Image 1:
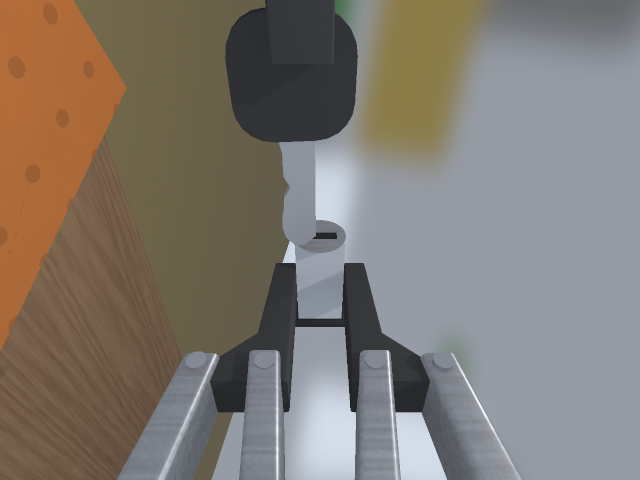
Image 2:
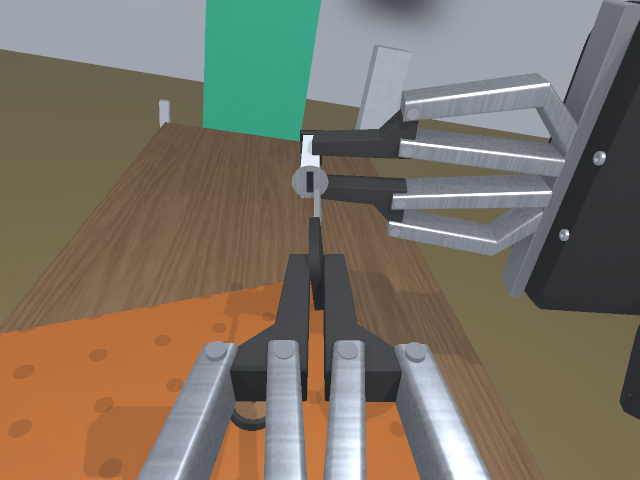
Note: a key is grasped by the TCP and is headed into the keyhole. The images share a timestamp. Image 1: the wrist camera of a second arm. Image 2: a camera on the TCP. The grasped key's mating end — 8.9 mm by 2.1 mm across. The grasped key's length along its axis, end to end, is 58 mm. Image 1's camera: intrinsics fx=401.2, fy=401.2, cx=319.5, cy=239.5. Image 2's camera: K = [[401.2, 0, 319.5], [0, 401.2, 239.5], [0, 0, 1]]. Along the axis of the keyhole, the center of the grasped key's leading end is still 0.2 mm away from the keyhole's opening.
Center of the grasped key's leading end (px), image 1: [299, 242]
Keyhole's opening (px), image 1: [320, 235]
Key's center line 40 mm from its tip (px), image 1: [293, 101]
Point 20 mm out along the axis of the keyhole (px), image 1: [320, 175]
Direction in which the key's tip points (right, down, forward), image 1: [0.00, 0.77, 0.64]
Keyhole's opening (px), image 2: [310, 182]
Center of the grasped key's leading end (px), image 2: [317, 194]
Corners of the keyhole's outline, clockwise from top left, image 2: [306, 171], [313, 171], [313, 192], [306, 192]
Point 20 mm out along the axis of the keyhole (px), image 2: [309, 208]
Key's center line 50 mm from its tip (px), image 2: [317, 274]
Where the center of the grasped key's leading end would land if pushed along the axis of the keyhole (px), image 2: [317, 194]
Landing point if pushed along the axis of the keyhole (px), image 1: [299, 243]
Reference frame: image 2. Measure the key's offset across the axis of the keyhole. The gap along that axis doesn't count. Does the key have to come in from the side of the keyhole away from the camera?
Yes
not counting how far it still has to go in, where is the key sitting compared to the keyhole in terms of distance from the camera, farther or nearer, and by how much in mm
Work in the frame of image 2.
farther, 5.6 mm
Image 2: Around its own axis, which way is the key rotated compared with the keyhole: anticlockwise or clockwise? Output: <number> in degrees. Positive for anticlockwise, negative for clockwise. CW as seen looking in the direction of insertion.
5
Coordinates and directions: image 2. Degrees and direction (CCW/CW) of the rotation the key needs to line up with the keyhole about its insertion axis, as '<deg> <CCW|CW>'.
5 CW
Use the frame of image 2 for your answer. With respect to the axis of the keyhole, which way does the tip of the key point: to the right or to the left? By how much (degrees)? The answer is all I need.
0°
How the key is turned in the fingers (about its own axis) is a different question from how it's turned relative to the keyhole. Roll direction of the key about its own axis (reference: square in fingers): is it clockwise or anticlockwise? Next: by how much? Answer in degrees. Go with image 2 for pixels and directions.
Anticlockwise, 5°
